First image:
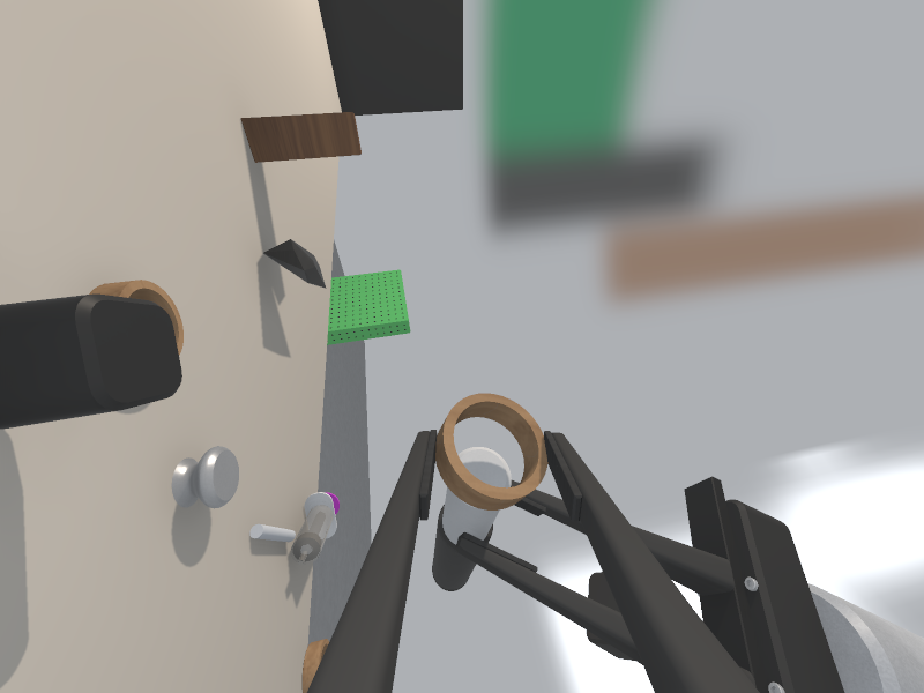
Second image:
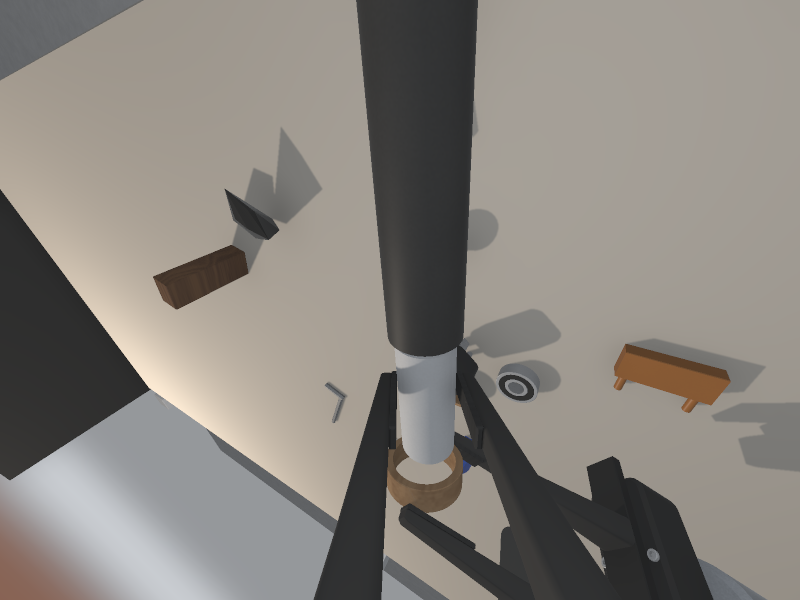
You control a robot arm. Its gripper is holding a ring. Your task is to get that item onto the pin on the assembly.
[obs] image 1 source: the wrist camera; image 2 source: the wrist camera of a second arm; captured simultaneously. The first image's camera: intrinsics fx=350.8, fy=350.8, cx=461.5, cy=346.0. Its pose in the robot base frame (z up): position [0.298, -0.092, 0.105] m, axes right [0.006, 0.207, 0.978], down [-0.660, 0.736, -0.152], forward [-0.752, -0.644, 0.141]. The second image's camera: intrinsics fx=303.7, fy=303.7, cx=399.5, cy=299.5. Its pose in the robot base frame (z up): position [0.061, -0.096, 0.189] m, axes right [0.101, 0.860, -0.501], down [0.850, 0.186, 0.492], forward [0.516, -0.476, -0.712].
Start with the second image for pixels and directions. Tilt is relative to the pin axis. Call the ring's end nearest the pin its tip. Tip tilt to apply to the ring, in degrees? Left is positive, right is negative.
+2°
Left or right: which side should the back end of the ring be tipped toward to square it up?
Right
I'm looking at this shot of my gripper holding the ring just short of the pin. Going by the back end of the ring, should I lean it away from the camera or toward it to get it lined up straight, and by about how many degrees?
Away from the camera, 12°
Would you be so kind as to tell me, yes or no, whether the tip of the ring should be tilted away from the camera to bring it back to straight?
No
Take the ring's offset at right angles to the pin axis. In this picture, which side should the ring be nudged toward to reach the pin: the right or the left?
It should be nudged toward the right.
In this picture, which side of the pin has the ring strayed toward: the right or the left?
It has strayed toward the left.
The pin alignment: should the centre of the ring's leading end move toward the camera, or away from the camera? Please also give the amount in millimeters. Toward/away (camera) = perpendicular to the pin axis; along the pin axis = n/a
0 mm
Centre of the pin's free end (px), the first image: [481, 473]
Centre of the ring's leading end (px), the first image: [485, 455]
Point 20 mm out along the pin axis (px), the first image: [489, 446]
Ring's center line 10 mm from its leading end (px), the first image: [496, 442]
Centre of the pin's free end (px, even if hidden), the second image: [428, 443]
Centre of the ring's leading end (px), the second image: [424, 457]
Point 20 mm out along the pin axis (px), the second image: [428, 473]
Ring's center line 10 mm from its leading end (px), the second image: [423, 476]
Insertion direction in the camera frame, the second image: [-0.06, -0.89, -0.46]
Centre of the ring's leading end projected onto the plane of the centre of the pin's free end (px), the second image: [423, 442]
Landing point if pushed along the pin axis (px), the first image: [481, 467]
